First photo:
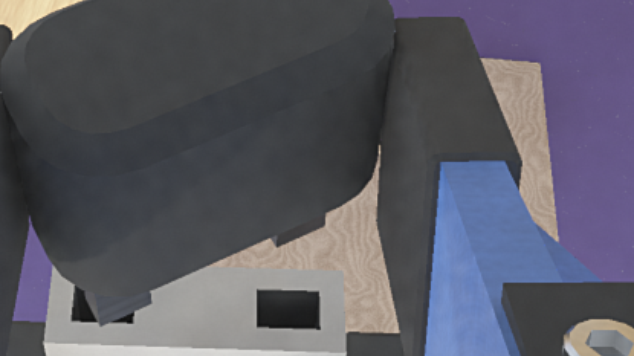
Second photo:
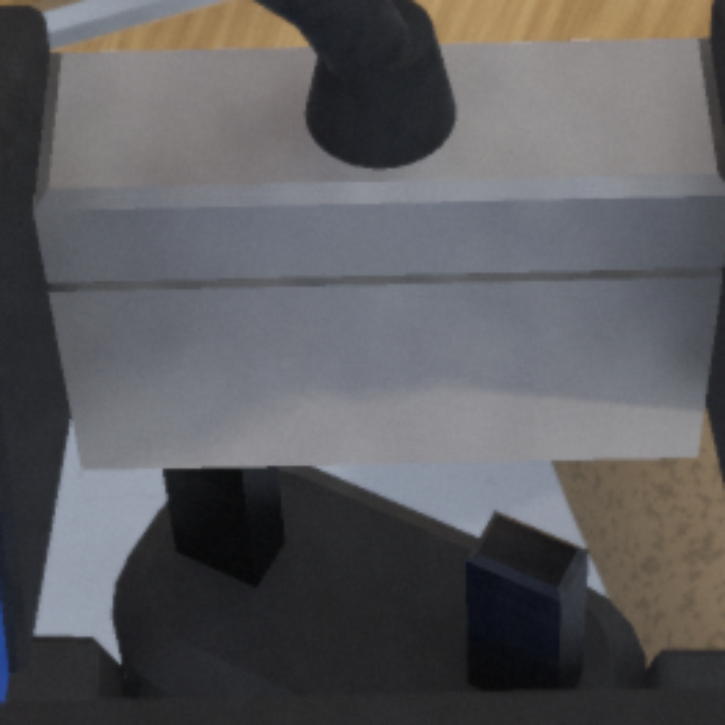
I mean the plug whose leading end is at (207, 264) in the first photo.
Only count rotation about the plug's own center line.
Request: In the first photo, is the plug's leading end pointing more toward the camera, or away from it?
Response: away

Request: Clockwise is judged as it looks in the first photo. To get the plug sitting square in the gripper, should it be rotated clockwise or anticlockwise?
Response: clockwise

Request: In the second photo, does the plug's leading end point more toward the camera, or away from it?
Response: toward
